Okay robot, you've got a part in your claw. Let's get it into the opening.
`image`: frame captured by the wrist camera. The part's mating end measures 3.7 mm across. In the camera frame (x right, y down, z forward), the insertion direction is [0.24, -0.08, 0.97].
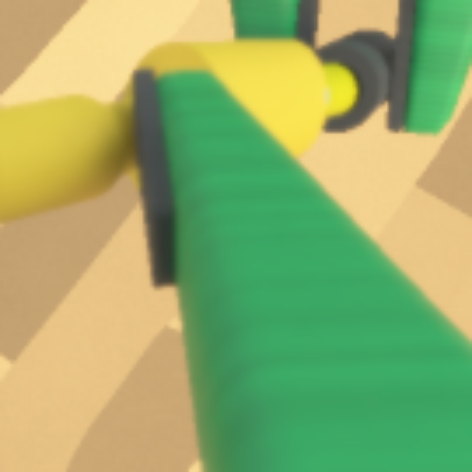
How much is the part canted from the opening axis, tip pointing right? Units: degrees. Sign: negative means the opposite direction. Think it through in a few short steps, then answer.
Tip at (333, 89)
30 mm back along its center line: (145, 132)
If it were straight, that would be at (287, 119)
The difference has a component of 145.6 px left
At about 16.45 px/mm, that's 145.6 / 16.45 = 8.9 mm
Its rear end leans asin(8.9 / 30) = 17° that way, so its tip points right
=> 17

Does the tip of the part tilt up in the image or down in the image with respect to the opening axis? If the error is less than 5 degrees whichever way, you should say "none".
none
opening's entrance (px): (334, 88)
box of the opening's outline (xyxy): [308, 62, 361, 115]

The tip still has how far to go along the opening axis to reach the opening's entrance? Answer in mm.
Unclear from nearly end-on: roughly 0 to 7 mm. A side view would help.
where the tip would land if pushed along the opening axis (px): (334, 88)
